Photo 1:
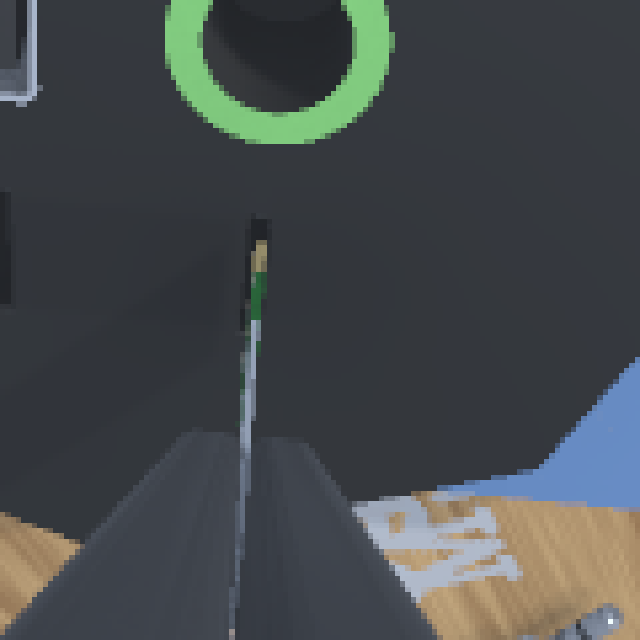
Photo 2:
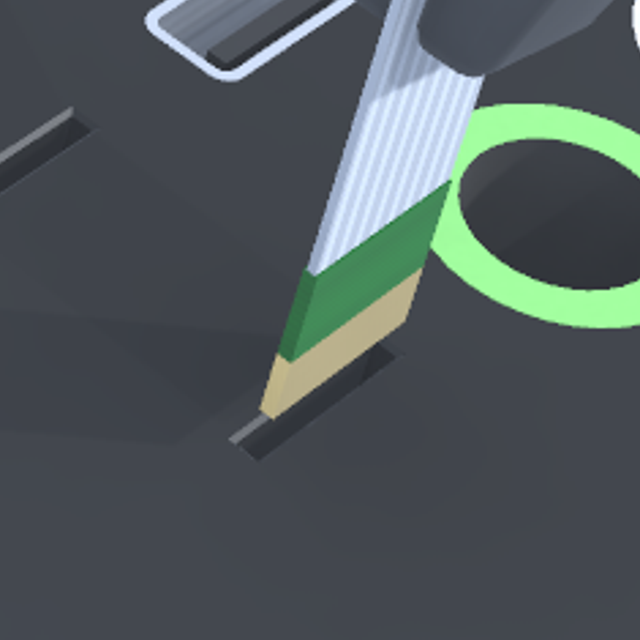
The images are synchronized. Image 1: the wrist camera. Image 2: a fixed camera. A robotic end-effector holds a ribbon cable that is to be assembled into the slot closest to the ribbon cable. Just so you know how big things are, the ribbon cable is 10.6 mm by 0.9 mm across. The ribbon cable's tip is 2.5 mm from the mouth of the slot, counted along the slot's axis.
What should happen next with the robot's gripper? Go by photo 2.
It's lined up and straight, so push it straight in.
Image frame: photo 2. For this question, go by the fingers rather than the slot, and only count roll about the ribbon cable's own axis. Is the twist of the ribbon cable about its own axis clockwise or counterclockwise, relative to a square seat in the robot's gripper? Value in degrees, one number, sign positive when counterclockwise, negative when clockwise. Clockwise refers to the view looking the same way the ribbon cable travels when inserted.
0
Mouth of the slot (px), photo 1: [253, 278]
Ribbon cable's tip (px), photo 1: [255, 296]
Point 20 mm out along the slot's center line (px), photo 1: [241, 439]
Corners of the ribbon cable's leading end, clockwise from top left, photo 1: [255, 241], [266, 242], [254, 349], [244, 348]
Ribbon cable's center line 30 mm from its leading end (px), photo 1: [235, 559]
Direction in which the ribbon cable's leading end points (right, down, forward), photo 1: [0.03, -0.74, 0.68]
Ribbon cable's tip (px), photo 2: [333, 364]
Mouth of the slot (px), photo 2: [318, 396]
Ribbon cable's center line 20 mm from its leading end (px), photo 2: [427, 74]
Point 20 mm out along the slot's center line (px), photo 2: [410, 109]
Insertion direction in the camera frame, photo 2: [-0.11, 0.71, 0.69]
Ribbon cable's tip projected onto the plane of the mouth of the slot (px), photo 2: [322, 398]
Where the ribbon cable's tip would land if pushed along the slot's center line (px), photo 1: [256, 278]
